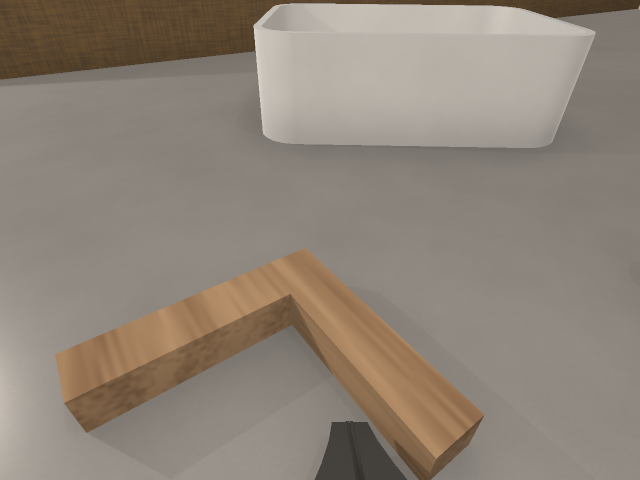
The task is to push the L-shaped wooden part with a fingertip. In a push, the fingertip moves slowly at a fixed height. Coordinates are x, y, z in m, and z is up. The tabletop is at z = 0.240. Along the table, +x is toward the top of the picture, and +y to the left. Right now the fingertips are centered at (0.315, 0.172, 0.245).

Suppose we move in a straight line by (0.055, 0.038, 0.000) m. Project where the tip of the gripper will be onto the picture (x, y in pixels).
(249, 300)

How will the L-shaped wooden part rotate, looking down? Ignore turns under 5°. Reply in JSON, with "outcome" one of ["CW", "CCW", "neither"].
{"outcome": "neither"}

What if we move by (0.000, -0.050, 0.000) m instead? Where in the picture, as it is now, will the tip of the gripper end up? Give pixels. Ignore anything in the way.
(517, 437)

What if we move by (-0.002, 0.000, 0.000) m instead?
(349, 442)

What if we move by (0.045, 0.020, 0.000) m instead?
(290, 319)

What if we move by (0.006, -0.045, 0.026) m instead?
(518, 368)
